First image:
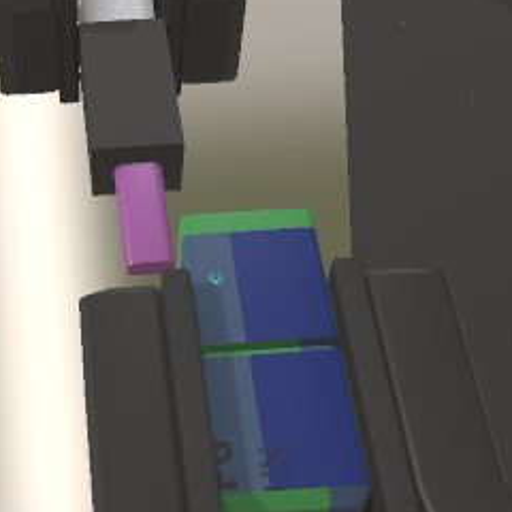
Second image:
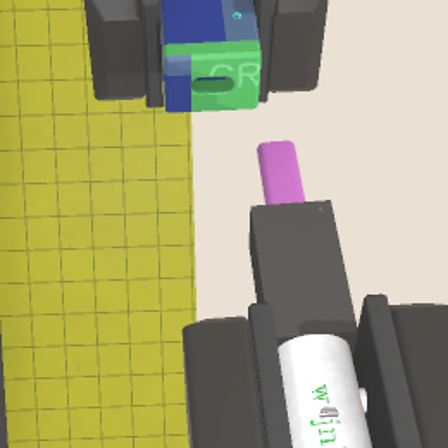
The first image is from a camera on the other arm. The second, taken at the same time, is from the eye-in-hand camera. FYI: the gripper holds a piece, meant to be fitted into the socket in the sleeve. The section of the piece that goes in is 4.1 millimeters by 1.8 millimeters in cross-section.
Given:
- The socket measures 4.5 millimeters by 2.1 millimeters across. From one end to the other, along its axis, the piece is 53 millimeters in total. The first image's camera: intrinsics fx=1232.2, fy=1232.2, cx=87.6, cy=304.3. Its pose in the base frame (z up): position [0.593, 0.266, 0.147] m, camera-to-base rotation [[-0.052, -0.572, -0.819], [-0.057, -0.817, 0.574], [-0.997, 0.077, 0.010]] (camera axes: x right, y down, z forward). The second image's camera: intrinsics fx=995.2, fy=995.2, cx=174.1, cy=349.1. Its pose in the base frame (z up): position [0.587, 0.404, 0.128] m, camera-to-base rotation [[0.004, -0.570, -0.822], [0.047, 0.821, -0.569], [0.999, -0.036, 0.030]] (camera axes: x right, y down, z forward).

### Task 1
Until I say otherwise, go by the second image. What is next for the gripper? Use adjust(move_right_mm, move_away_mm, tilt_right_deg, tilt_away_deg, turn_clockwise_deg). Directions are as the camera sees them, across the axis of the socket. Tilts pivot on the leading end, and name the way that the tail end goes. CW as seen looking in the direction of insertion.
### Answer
adjust(-5.7, -7.3, -1, -1, 1)
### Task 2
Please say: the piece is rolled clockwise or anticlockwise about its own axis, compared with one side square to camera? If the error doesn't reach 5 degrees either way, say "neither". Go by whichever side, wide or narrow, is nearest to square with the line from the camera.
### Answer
clockwise
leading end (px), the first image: [150, 268]
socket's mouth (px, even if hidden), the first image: [242, 239]
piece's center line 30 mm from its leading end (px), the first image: [117, 20]
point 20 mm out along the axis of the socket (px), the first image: [210, 55]
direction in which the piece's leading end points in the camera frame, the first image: [0.08, 0.81, -0.58]
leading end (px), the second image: [275, 147]
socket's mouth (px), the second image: [212, 85]
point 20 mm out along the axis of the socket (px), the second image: [228, 232]
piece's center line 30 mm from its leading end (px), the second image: [316, 385]
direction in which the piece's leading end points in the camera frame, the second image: [-0.07, -0.83, 0.56]
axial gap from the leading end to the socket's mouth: 3 mm
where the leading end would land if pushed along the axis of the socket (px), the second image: [273, 130]
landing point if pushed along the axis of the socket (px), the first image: [153, 294]
